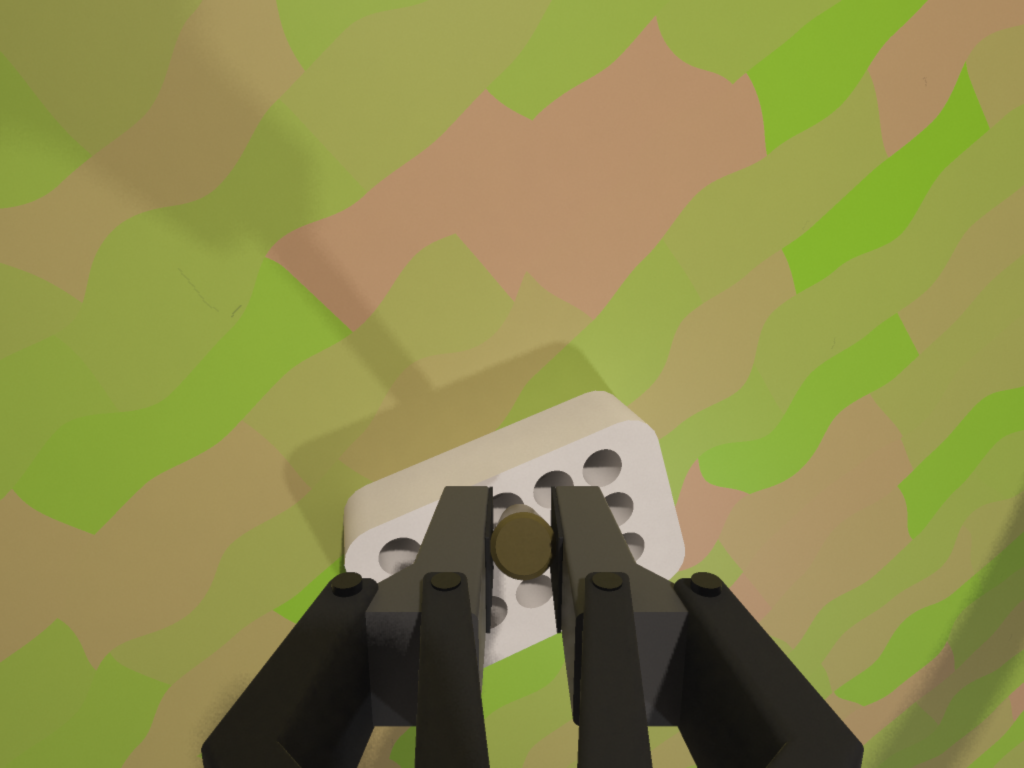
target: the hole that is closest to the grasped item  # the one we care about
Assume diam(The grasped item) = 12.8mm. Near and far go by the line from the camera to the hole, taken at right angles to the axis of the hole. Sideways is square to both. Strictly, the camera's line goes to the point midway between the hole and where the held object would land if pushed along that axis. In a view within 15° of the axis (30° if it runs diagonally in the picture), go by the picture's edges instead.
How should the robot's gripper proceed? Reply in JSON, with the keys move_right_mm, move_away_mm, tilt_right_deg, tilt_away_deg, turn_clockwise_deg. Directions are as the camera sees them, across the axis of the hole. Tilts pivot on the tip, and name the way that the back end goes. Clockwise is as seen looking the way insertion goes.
{"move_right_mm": -2.7, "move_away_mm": 2.2, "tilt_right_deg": 1, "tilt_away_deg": 33, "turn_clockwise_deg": 0}

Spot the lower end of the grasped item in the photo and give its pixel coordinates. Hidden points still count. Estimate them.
(519, 524)

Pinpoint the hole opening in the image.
(503, 511)

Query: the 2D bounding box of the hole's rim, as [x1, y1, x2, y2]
[482, 492, 524, 530]

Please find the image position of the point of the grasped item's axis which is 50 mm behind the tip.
(521, 536)

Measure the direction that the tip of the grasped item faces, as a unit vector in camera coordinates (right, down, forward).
[0.00, 0.17, 0.99]

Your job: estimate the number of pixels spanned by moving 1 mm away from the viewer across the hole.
2.5

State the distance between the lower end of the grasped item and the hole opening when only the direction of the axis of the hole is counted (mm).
13 mm

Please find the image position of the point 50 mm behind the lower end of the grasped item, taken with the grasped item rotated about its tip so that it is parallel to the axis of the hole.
(576, 637)

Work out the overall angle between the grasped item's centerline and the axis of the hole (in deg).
33°
